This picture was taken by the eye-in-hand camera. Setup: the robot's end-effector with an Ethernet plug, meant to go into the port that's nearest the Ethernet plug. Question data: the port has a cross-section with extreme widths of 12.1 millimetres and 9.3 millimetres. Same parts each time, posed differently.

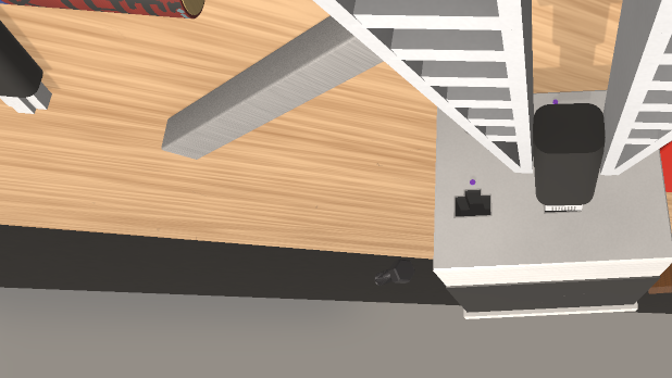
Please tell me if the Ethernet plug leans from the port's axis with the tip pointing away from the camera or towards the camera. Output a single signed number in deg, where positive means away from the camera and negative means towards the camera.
0

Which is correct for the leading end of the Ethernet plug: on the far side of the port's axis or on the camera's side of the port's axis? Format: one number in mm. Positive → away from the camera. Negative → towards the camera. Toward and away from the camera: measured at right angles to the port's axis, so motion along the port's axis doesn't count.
-3

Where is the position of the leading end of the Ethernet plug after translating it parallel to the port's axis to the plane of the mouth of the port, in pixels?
(562, 211)

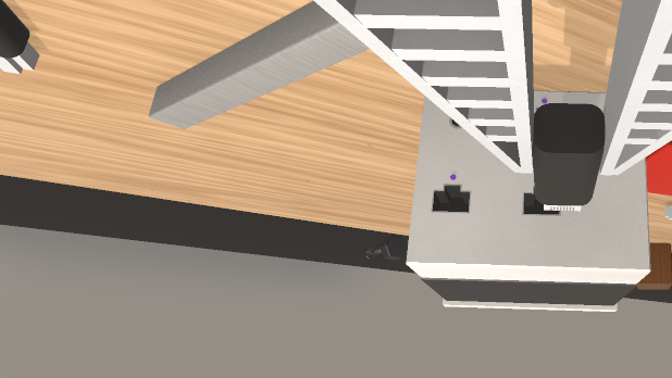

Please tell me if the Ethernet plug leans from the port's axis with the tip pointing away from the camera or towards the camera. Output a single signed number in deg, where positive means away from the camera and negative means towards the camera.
-2

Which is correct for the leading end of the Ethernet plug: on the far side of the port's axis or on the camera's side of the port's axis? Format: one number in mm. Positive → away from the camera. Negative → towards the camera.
-1

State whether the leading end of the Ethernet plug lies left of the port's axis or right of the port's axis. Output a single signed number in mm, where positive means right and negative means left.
7

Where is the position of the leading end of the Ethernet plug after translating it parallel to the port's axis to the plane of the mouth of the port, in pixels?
(560, 208)

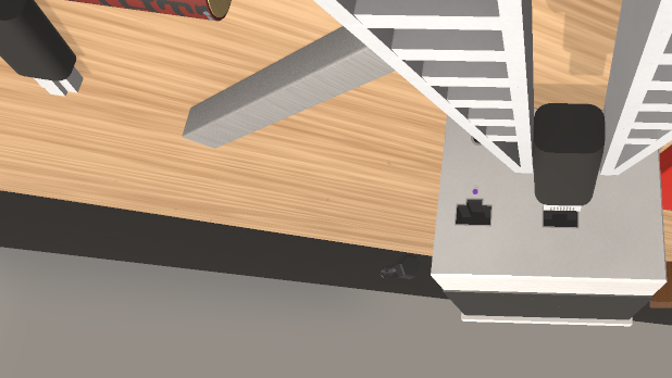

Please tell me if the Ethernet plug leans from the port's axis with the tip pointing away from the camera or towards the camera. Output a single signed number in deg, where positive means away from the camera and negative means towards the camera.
0

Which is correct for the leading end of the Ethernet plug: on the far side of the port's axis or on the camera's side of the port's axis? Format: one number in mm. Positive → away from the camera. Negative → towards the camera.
0

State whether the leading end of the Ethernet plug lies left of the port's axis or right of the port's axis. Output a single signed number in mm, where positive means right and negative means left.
0

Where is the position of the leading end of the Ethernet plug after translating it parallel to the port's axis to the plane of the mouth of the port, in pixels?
(560, 217)

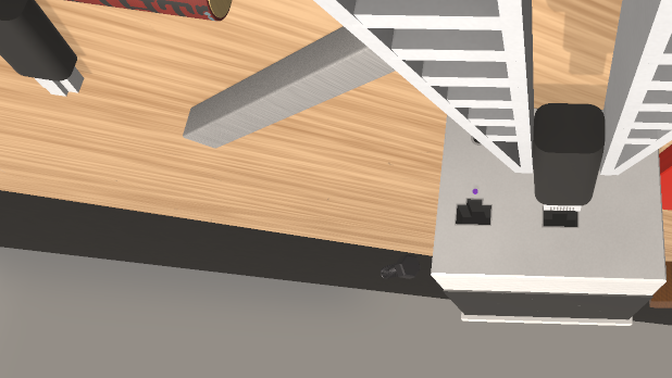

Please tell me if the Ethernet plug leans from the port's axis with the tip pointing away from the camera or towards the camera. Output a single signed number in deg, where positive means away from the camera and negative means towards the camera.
0

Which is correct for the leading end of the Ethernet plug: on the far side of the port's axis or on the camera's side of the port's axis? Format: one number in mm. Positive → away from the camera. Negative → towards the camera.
0

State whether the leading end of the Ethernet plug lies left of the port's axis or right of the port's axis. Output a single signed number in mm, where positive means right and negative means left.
0

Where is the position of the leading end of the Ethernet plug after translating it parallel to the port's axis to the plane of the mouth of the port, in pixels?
(560, 217)

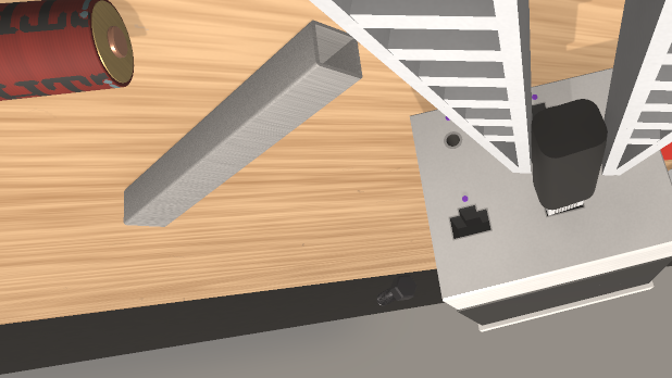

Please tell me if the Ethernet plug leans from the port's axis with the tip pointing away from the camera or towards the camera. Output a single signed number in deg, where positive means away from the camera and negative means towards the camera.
-3

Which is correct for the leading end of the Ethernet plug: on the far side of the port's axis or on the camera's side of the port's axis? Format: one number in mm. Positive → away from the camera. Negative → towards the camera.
0

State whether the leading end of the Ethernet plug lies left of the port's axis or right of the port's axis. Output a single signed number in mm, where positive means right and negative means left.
0

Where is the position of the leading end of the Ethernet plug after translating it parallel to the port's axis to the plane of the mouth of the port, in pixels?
(562, 201)

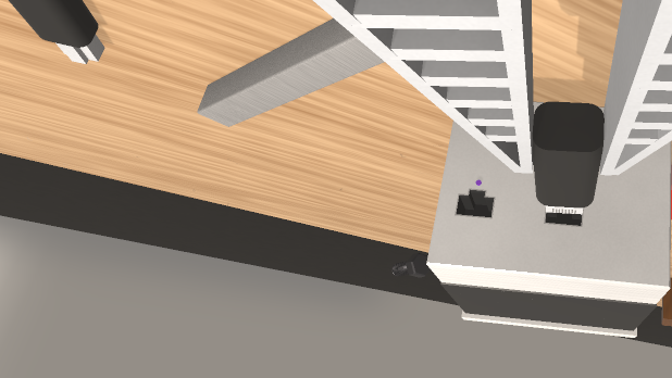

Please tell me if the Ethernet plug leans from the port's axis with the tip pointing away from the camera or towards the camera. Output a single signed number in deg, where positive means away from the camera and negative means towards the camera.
0

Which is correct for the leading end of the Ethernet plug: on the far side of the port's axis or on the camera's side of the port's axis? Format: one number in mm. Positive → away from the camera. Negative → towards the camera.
0

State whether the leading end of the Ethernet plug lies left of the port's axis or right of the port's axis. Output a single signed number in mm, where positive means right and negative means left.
0

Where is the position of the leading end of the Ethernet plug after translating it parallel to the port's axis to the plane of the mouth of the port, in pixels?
(564, 214)

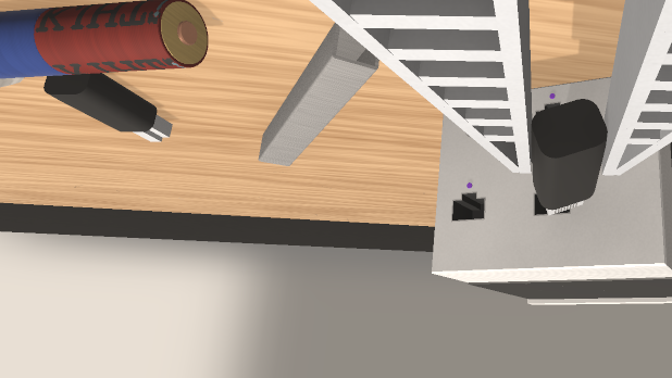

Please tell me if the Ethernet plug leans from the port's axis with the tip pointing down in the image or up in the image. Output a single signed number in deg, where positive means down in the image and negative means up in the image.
4

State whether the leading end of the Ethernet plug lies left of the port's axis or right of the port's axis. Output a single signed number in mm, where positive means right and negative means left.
4

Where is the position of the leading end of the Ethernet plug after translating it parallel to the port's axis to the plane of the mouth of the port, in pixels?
(564, 202)

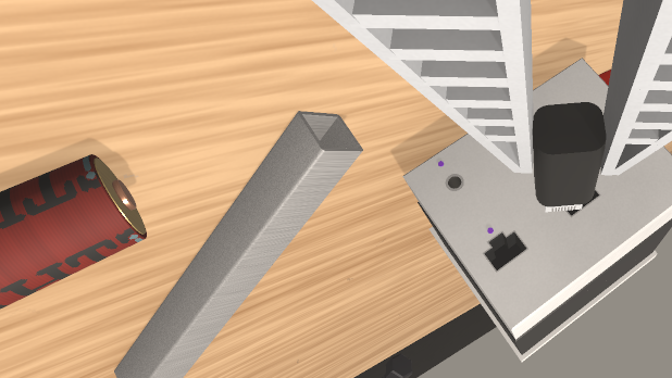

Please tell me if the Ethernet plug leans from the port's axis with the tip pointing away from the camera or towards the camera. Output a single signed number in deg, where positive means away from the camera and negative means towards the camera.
0

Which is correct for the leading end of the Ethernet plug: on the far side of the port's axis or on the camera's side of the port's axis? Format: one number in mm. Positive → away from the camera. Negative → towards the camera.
-5

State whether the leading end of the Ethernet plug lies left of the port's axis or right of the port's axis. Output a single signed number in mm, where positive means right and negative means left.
-5

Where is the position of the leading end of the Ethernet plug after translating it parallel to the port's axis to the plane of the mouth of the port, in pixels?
(561, 209)
